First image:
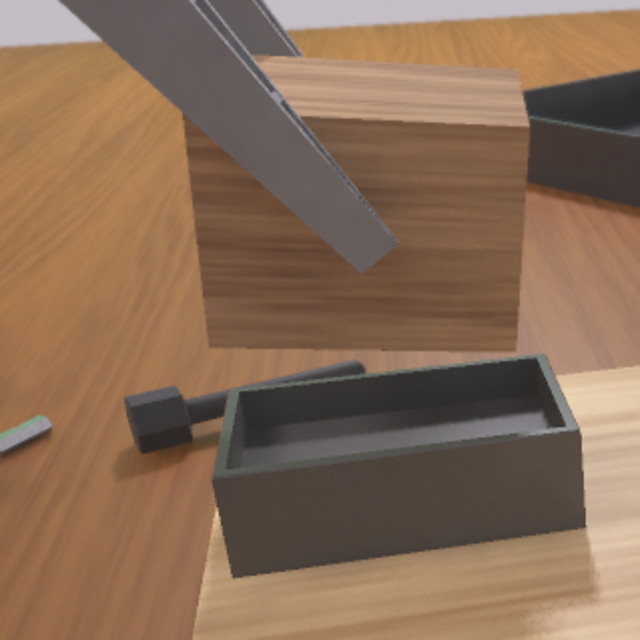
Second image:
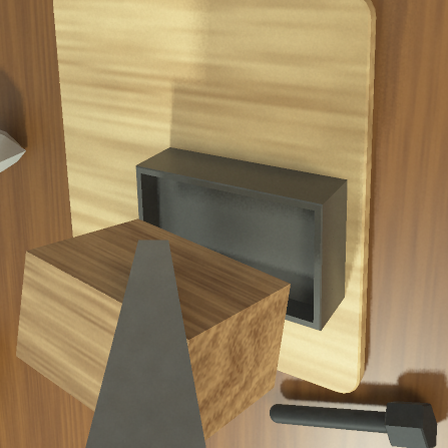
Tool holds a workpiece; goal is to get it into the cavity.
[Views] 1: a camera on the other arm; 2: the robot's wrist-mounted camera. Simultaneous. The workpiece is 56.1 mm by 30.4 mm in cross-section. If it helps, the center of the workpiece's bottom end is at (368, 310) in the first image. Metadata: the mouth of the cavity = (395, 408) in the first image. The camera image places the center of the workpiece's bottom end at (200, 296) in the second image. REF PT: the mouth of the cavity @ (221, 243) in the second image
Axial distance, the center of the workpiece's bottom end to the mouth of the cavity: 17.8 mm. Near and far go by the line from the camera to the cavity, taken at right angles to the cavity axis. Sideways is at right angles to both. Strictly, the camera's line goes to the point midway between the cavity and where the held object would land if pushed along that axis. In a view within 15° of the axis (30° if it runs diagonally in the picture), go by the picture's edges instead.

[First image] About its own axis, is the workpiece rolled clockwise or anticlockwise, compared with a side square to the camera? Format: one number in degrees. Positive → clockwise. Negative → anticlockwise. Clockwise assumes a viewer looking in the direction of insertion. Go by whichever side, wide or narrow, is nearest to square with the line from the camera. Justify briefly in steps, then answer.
Across its leading end, its midline runs from (220, 307) to (511, 313)
Square to the camera, that would run from (219, 310) to (510, 310)
So it's rolled about 2° clockwise
So: 2
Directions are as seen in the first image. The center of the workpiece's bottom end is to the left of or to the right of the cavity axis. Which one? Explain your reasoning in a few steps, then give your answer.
Leading end at (368, 310), cavity at (395, 408)
Gap along the axis ≈ 17.8 mm
Pushed straight in, it lands at (379, 393)
Its miss has a component of 13.6 px to the left
Scale that way ≈ 5.08 px/mm
Offset = 13.6 / 5.08 = 2.7 mm
So: left
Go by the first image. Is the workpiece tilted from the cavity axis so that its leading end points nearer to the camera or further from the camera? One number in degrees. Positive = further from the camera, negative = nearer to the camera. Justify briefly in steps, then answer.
If it were straight, the workpiece would be seen about 71° from end-on
It's seen about 61° from end-on
Its tail end leans 71 - 61 = 10° nearer to the camera, so its leading end points further from the camera
So: 10
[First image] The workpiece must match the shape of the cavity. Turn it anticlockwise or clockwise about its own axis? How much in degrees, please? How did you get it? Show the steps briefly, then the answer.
Across its leading end, its midline runs from (220, 307) to (511, 313)
Matched to the cavity, that would run from (218, 313) to (509, 308)
So it's rolled about 4° clockwise
So: anticlockwise, 4 deg
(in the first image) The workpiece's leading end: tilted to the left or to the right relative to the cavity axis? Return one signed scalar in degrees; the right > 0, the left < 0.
-6
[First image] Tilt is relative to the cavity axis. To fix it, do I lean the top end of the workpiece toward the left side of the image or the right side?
Left side
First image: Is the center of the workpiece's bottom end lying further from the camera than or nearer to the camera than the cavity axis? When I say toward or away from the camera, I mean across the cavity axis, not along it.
further
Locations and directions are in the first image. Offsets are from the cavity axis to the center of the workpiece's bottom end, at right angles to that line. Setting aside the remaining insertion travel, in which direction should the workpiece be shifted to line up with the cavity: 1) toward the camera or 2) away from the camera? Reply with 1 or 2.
1
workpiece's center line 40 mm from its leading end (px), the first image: (364, 112)
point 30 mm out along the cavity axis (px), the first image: (376, 261)
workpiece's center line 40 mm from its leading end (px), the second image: (104, 342)
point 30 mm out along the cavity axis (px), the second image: (169, 288)
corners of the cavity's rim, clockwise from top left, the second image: (140, 173), (314, 210), (313, 323), (146, 270)
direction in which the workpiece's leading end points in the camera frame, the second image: [0.62, -0.03, 0.78]
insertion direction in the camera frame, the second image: [0.54, -0.22, 0.81]
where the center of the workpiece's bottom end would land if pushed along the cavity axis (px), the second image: (230, 269)
